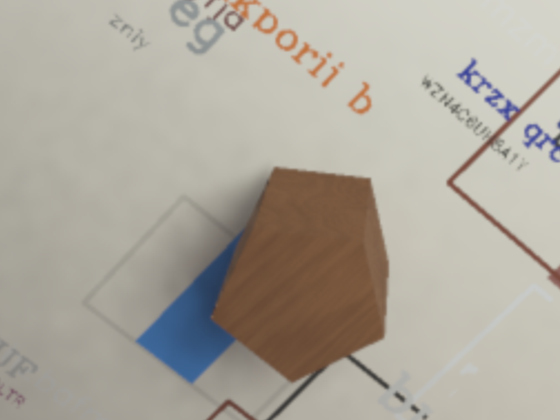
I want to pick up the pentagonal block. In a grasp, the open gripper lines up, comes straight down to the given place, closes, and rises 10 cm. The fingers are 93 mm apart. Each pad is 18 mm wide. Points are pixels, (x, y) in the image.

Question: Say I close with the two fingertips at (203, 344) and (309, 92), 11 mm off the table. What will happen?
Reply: It's held firmly, and lifts cleanly.
